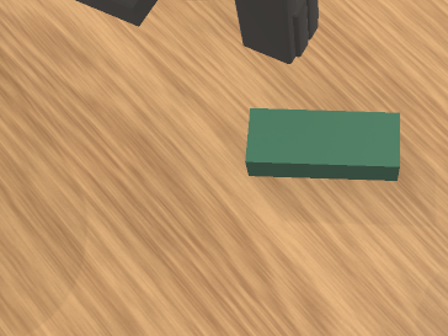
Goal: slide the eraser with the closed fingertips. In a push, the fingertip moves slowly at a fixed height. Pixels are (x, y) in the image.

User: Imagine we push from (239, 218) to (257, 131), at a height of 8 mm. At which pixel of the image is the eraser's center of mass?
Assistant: (323, 144)

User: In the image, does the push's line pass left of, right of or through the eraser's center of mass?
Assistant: Left of it

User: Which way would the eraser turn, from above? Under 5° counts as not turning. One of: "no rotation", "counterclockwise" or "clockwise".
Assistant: clockwise
